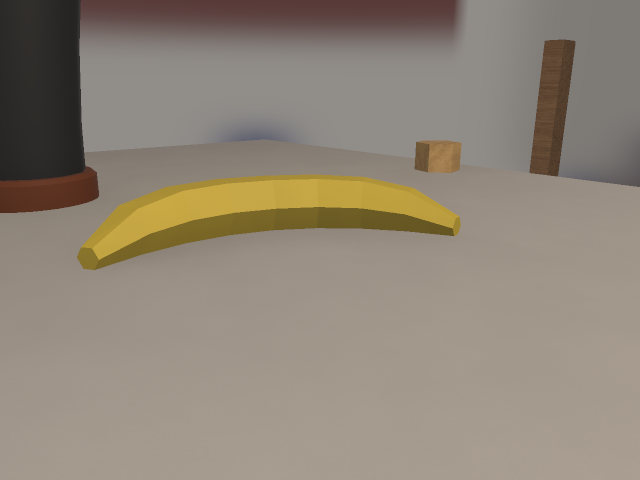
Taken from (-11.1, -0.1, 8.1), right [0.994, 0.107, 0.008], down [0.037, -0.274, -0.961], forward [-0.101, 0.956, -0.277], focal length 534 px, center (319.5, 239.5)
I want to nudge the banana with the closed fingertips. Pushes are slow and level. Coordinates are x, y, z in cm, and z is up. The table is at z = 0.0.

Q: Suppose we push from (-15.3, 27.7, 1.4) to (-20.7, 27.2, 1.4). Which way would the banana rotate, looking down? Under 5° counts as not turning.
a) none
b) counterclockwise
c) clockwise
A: c

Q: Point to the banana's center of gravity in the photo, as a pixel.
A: (274, 208)
